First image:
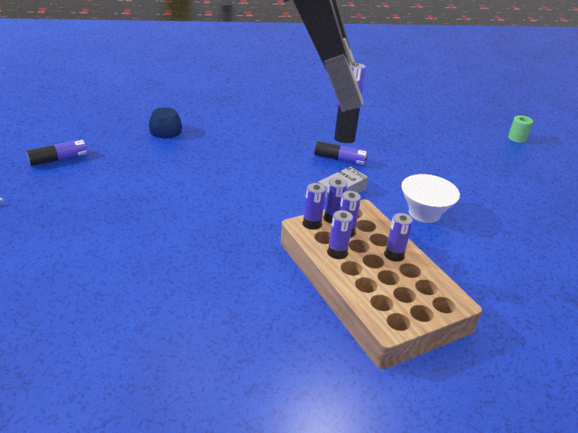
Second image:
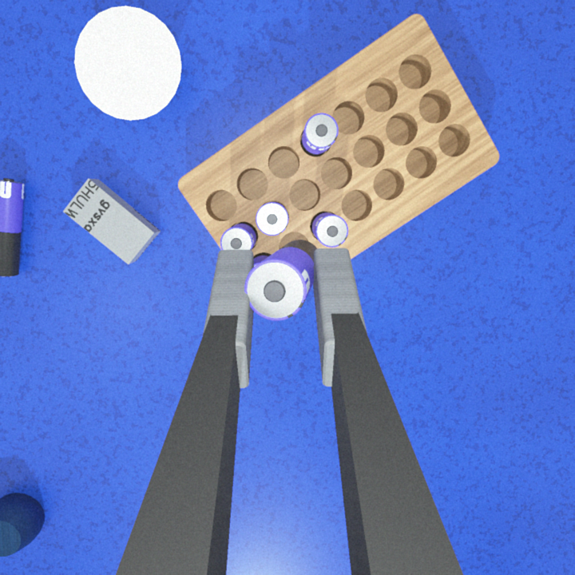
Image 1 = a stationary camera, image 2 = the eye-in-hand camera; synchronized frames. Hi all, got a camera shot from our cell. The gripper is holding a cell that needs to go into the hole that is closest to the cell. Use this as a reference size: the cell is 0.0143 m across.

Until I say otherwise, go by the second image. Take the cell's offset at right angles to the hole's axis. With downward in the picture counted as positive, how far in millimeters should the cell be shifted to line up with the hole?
+4 mm
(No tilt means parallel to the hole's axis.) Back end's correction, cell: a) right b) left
a
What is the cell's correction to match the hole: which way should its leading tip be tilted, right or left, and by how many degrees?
Left, 8.7 degrees
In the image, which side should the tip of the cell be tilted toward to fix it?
Left
